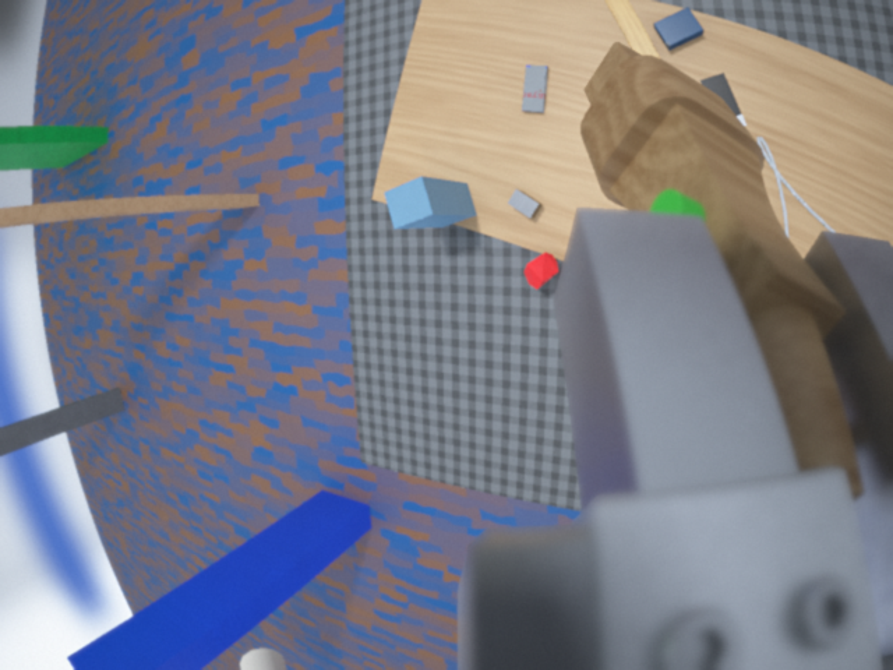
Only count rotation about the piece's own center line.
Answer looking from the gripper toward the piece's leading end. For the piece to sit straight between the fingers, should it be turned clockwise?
No
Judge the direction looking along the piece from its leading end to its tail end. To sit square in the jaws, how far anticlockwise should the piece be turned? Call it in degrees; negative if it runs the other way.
-21
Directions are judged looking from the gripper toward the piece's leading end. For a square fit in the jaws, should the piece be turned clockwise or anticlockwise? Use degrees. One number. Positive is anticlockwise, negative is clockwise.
21
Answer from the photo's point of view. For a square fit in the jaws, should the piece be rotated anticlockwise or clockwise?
Anticlockwise
